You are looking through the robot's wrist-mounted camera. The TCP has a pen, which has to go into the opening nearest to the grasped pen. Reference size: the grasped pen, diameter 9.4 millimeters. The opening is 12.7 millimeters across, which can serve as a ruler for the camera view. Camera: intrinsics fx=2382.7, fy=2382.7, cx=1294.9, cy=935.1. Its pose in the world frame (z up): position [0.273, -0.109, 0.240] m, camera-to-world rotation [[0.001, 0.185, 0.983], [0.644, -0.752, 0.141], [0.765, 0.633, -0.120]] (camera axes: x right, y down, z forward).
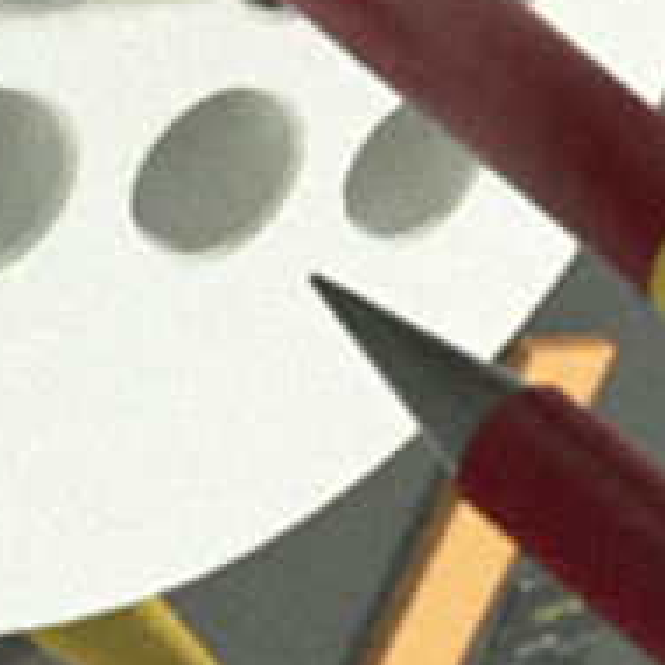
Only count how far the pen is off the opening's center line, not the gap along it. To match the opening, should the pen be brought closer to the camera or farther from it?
Farther

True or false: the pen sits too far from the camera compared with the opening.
False

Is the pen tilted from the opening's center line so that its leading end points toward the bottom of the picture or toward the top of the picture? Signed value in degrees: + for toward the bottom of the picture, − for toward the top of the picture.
0

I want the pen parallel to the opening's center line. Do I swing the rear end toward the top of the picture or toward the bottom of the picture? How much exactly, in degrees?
0 degrees

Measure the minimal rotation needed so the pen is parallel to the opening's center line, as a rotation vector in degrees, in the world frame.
[0, 0, 0]

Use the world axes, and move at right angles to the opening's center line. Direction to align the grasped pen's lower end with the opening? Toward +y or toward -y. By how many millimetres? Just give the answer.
1.3 mm +y

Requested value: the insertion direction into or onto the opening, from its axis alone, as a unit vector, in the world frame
[0.00, 0.00, -1.00]

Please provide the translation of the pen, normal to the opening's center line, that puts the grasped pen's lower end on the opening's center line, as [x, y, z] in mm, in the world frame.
[2.6, 1.3, 0.0]

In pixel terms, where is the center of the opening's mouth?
[219, 177]

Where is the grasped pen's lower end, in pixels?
[312, 277]

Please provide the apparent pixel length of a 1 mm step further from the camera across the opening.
10.3

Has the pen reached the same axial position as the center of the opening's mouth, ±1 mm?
no

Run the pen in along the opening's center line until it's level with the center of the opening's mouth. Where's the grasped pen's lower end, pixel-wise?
[187, 172]

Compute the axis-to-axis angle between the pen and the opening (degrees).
0
